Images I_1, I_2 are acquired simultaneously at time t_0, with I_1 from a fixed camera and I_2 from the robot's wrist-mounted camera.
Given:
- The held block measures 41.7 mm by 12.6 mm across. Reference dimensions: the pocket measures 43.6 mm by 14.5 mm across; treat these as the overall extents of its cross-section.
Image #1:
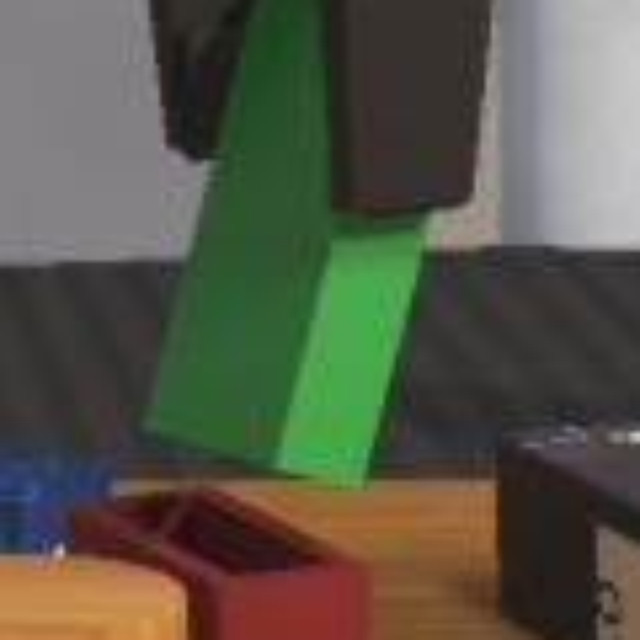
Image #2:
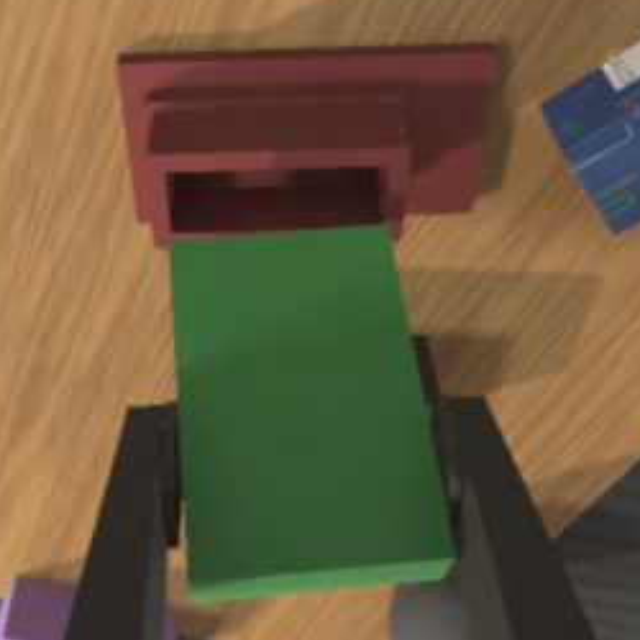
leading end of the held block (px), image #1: (248, 458)
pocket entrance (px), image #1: (212, 533)
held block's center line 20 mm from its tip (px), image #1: (286, 312)
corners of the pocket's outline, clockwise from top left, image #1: (97, 504), (195, 493), (333, 564), (230, 576)
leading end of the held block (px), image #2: (278, 251)
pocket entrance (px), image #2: (277, 200)
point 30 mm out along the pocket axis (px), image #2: (283, 296)
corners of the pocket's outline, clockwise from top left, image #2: (164, 172), (389, 165), (384, 227), (170, 233)
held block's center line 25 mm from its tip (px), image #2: (292, 365)
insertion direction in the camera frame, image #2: [-0.02, -0.67, 0.74]
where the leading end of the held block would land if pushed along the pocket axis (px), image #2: (276, 222)
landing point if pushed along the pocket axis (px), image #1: (249, 529)
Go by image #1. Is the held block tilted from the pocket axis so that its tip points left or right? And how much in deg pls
15° left
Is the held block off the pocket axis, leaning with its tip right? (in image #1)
no
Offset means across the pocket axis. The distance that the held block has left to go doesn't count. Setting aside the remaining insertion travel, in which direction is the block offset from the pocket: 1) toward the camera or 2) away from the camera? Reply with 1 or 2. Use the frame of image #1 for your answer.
2
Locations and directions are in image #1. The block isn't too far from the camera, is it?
Yes, it is.
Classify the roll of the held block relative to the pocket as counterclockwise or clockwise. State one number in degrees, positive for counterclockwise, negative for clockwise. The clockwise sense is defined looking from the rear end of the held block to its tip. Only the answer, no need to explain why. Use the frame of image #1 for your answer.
0
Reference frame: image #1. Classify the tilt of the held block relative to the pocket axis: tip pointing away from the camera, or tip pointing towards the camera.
towards
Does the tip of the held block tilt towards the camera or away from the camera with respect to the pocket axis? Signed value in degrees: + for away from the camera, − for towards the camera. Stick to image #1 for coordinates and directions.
-12
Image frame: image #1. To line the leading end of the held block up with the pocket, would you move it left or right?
left
